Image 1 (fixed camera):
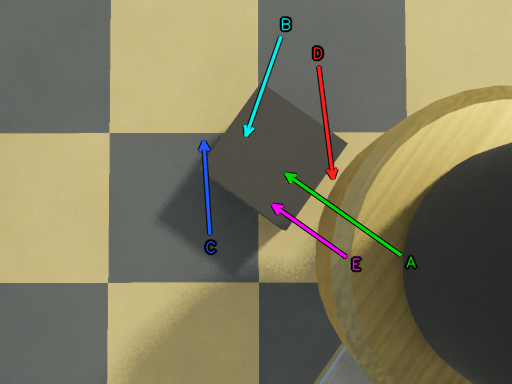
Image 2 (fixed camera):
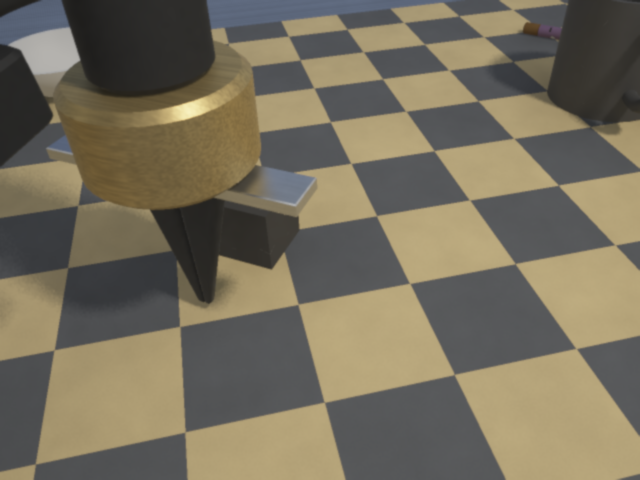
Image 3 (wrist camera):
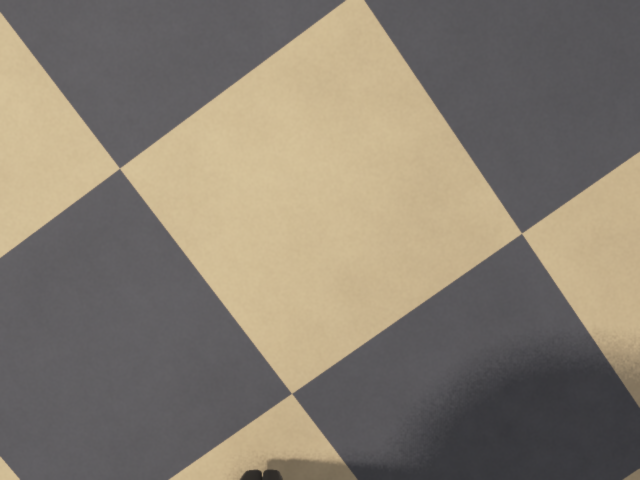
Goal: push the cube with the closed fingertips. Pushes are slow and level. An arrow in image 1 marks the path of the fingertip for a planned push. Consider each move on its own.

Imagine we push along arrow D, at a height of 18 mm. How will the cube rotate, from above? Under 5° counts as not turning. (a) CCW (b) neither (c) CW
c

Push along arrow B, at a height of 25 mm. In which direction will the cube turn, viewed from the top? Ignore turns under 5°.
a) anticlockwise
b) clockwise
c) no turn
a
